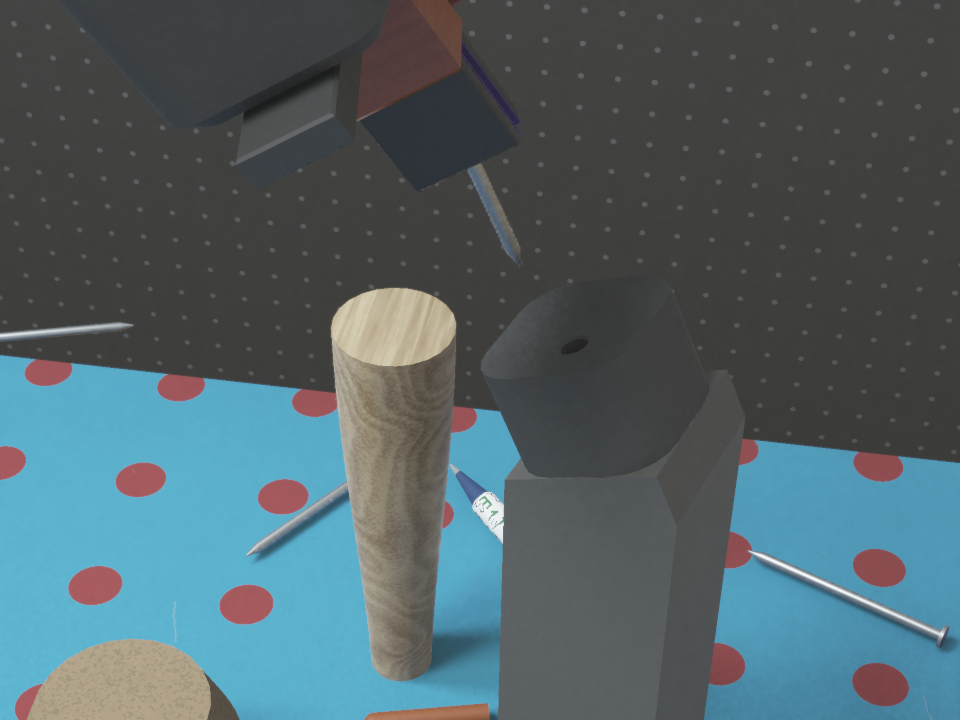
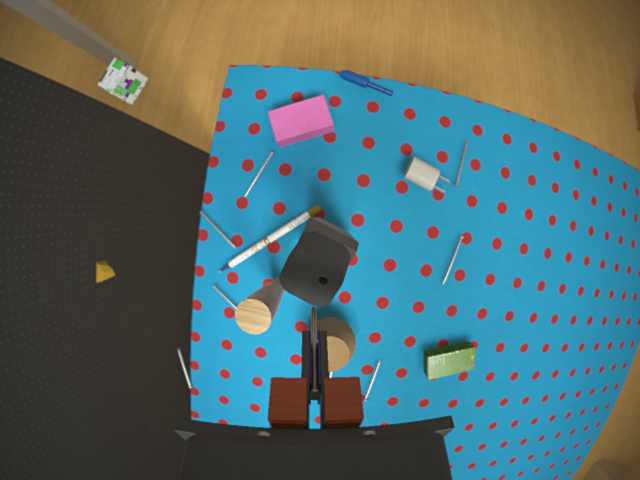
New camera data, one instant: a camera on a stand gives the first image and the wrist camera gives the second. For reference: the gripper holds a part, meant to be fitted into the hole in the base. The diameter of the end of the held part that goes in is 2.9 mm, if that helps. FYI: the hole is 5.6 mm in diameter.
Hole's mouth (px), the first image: (573, 344)
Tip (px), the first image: (520, 265)
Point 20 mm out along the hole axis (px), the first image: (535, 255)
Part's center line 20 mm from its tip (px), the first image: (484, 187)
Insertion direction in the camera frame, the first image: [0.37, 0.82, 0.43]
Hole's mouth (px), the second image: (322, 281)
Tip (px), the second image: (313, 306)
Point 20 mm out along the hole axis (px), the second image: (313, 302)
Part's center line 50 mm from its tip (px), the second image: (314, 380)
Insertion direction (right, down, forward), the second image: [0.27, -0.43, 0.86]
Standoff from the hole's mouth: 18.8 mm
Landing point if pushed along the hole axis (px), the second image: (321, 286)
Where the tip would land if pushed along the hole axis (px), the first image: (556, 348)
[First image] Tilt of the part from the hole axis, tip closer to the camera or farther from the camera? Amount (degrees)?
Farther, 16 degrees
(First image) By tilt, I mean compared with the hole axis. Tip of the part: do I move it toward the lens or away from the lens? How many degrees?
Toward the lens, 16°
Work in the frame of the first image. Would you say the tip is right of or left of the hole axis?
Left
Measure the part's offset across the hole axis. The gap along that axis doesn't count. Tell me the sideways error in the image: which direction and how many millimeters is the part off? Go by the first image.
Left, 3.3 mm
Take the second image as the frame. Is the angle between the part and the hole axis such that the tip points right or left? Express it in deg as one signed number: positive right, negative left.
-14
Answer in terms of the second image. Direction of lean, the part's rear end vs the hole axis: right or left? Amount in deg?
Right, 14 degrees
